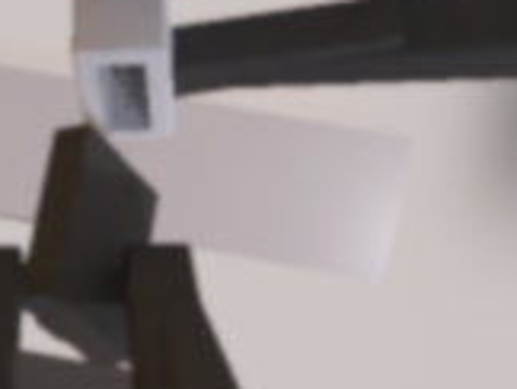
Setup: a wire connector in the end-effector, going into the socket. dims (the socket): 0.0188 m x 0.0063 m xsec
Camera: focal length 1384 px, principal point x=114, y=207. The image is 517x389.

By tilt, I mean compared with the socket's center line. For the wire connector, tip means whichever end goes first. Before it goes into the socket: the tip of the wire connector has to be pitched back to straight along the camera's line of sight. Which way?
Toward the lens
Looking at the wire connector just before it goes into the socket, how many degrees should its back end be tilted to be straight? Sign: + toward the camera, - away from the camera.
-6°
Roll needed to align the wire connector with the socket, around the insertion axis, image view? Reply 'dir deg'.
cw 27
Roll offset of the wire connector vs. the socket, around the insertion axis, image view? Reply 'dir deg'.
ccw 27
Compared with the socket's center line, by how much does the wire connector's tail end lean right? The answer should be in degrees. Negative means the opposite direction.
-10
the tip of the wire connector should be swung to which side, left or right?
left
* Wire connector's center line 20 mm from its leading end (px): x=80, y=305
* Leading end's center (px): x=108, y=161
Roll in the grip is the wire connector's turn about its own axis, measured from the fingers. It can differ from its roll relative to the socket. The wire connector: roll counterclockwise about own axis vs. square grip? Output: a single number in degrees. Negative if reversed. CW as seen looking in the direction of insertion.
31
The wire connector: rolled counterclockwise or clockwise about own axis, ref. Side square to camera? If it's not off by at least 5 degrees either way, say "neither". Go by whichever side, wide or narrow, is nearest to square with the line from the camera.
Counterclockwise
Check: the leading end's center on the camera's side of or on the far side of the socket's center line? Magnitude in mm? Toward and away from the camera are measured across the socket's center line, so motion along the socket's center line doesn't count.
Far side, 0.7 mm
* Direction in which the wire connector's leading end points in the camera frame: [0.16, -0.87, 0.47]
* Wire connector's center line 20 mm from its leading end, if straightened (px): x=109, y=313
